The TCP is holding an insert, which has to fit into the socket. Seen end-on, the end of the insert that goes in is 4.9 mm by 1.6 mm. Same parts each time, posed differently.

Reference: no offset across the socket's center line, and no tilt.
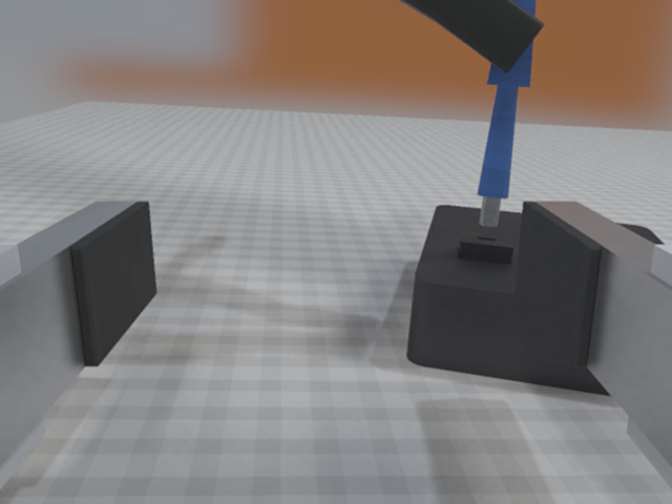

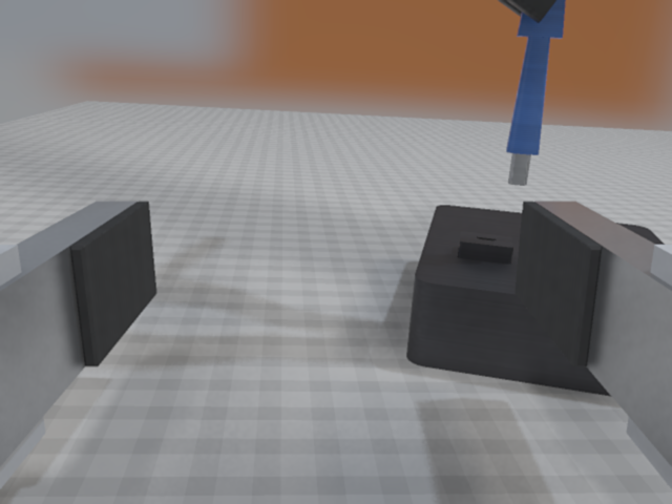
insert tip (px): (517, 184)
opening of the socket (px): (486, 239)

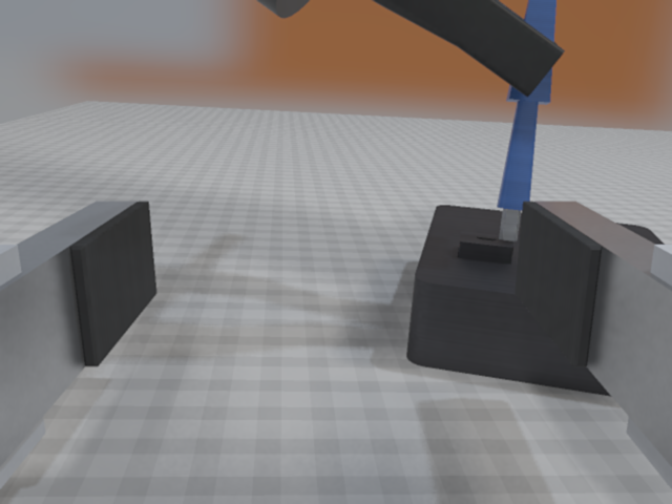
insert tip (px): (508, 240)
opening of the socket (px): (486, 239)

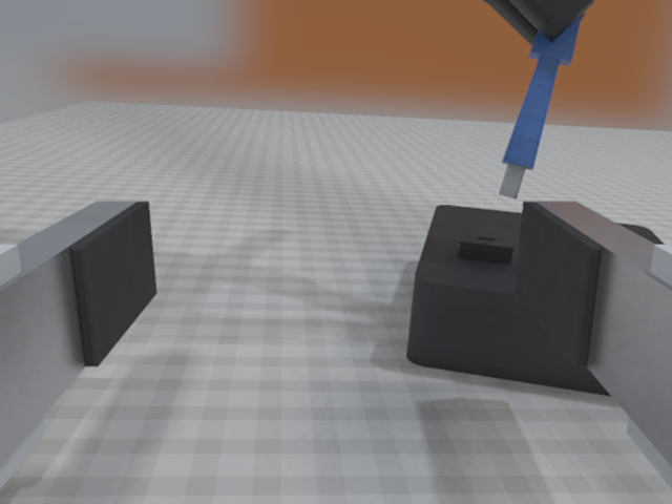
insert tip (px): (507, 196)
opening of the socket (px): (486, 239)

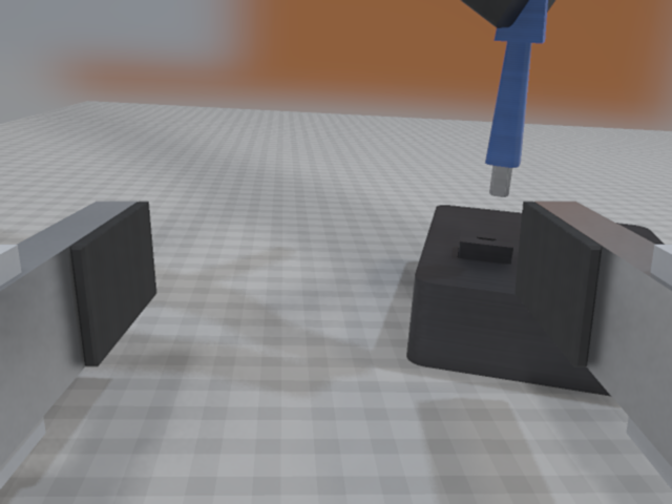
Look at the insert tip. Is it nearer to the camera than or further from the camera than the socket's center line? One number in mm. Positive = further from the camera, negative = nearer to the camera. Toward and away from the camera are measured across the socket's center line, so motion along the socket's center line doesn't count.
-10.4
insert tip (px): (498, 195)
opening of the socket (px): (486, 239)

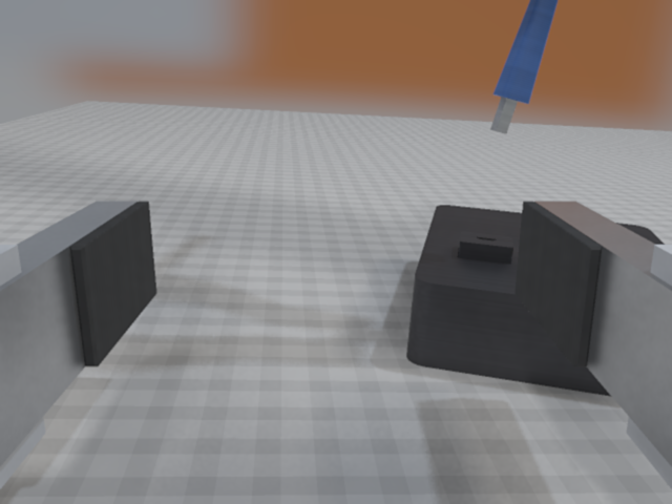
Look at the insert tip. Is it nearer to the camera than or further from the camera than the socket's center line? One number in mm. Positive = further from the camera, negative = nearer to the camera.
-1.2
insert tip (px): (499, 132)
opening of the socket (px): (486, 239)

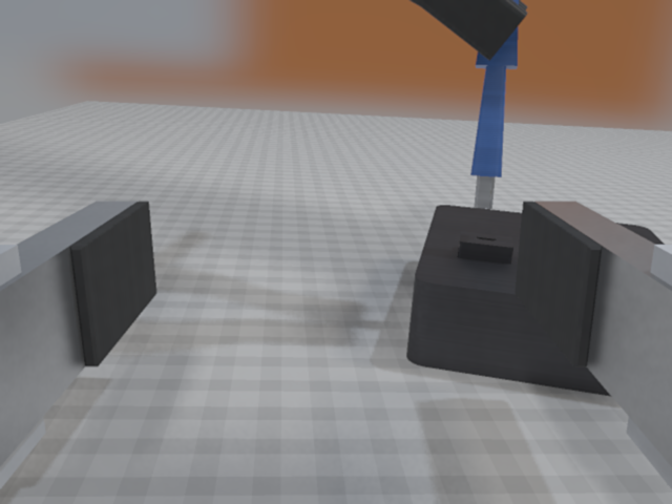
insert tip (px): (483, 208)
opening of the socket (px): (486, 239)

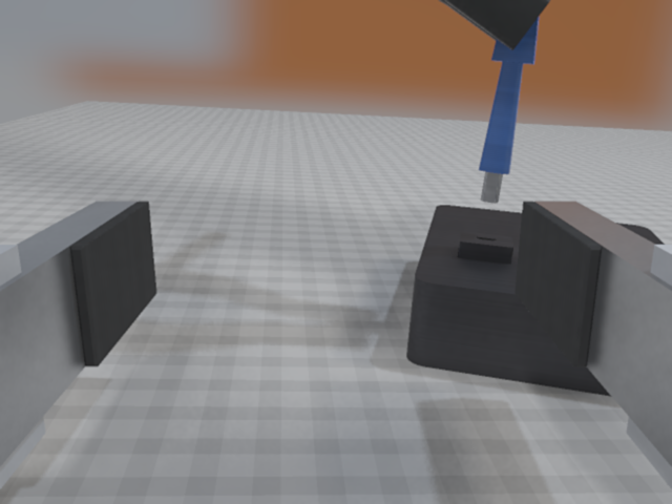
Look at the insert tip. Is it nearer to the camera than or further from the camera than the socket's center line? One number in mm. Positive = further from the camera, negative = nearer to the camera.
+4.0
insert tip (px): (488, 202)
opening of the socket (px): (486, 239)
